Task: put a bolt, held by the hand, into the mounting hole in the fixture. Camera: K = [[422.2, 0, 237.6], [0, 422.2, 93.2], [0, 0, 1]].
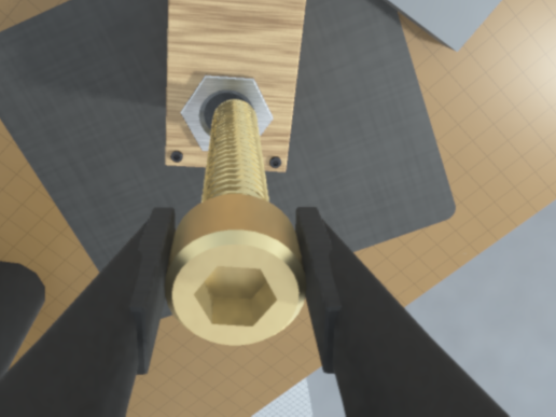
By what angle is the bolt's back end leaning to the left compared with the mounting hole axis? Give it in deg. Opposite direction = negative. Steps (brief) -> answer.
Tip at (234, 119)
50 mm back along its center line: (235, 176)
If it were straight, that would be at (235, 175)
The difference has a component of 0.0 px to the right
At about 3.03 px/mm, that's 0.0 / 3.03 = 0.0 mm
Its back end leans asin(0.0 / 50) = 0° that way
=> 0
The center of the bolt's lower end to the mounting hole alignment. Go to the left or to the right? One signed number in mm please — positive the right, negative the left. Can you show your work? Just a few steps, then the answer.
Tip at (234, 119), mounting hole at (227, 116)
Gap along the axis ≈ 1.1 mm
Pushed straight in, it lands at (234, 118)
Its miss has a component of 7.8 px to the right
Scale that way ≈ 2.25 px/mm
Offset = 7.8 / 2.25 = 3.5 mm
=> -3.5
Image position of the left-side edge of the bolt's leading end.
(214, 119)
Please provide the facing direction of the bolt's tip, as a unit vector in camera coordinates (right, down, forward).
[-0.01, -0.31, 0.95]
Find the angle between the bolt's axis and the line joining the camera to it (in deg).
22
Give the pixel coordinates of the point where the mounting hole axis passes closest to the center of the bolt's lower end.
(226, 117)
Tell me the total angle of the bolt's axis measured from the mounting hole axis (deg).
0
